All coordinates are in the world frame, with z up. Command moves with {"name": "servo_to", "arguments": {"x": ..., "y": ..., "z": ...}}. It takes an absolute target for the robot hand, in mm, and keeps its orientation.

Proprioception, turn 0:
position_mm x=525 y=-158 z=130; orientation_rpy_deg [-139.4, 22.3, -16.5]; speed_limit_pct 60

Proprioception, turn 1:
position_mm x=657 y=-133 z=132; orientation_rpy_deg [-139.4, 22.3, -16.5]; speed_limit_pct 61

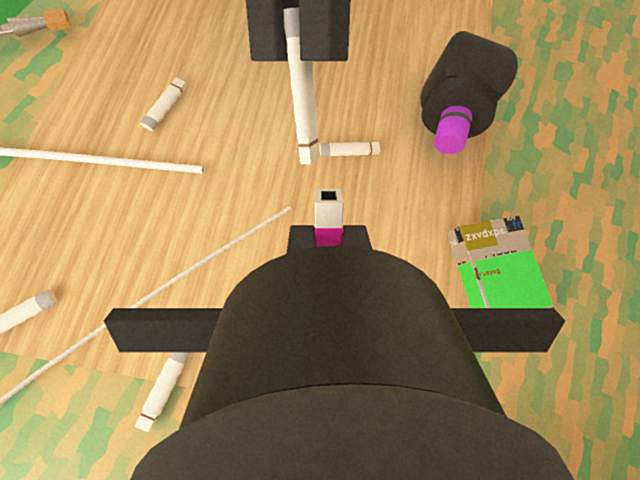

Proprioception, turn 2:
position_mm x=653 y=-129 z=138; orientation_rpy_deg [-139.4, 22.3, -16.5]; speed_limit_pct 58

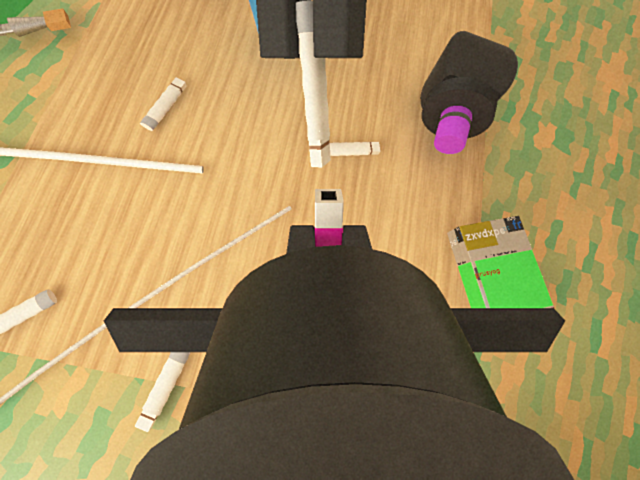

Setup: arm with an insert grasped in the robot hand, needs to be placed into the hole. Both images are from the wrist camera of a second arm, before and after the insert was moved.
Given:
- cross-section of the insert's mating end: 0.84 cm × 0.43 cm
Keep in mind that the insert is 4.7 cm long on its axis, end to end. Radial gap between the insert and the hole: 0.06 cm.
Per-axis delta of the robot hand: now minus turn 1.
x=-4 y=4 z=6

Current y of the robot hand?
-129 mm
